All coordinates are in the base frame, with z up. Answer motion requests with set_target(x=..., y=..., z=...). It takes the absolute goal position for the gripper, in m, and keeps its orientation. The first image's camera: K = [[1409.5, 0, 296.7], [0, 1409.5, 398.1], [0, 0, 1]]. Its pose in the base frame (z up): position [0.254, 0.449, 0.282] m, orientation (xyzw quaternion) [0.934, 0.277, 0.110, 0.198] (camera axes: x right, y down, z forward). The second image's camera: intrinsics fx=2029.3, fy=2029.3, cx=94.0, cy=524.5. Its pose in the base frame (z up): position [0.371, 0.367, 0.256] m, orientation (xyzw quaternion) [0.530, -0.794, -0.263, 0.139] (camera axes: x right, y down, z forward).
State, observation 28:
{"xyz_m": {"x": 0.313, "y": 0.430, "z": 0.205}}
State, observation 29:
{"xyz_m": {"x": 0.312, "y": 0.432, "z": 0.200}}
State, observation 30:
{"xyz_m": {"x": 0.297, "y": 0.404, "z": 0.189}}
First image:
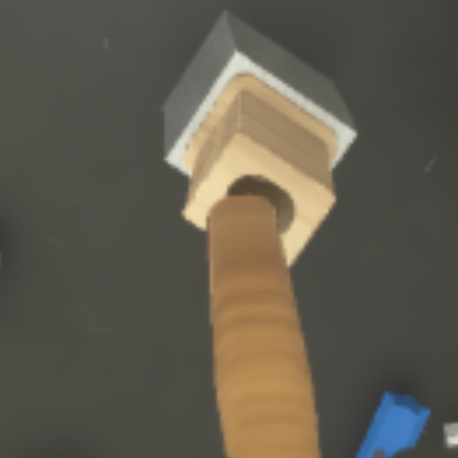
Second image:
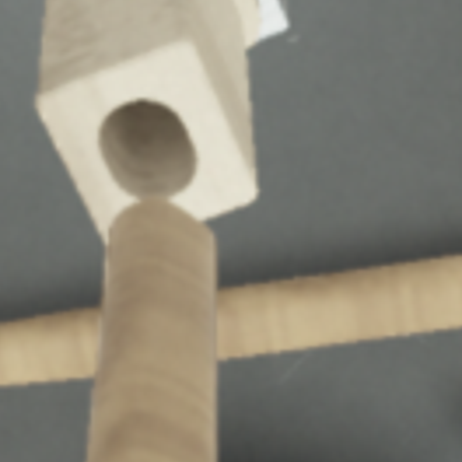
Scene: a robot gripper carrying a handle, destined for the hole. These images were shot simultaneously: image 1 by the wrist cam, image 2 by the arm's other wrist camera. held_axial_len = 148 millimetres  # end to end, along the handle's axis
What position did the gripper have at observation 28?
{"x": 0.313, "y": 0.430, "z": 0.205}
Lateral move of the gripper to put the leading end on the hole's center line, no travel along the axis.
set_target(x=0.300, y=0.404, z=0.189)
